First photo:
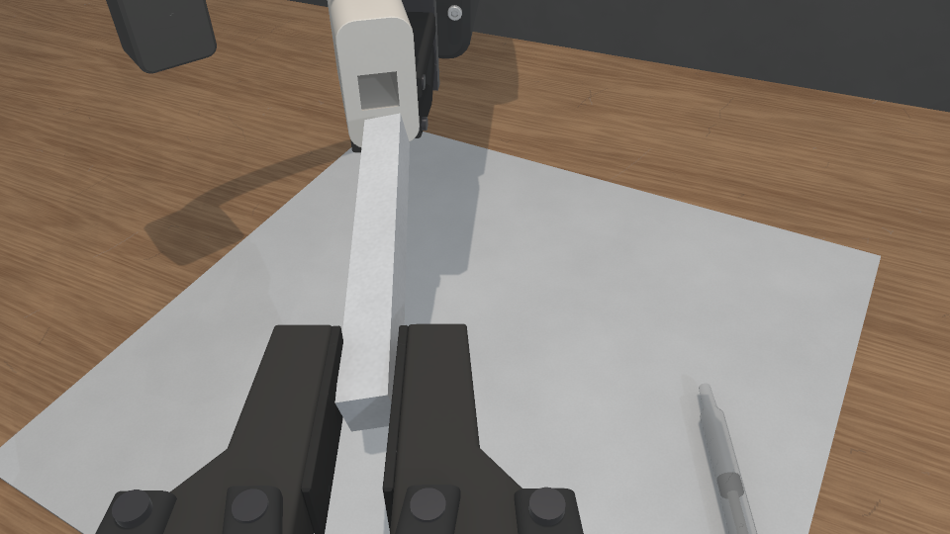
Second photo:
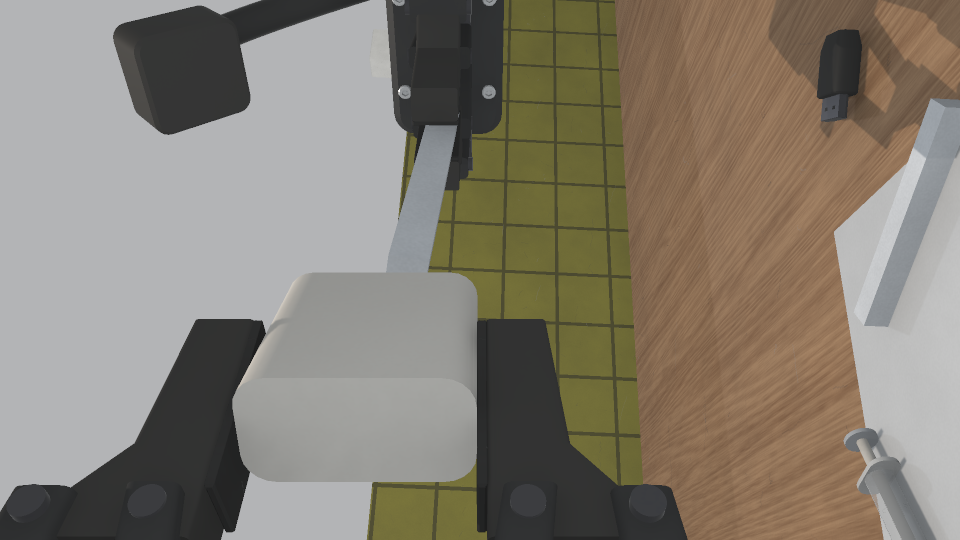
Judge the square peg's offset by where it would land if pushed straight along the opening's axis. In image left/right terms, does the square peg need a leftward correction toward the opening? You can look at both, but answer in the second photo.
Yes
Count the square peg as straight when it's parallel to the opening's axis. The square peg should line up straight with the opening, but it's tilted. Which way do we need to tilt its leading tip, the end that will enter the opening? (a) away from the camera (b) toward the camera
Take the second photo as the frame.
b
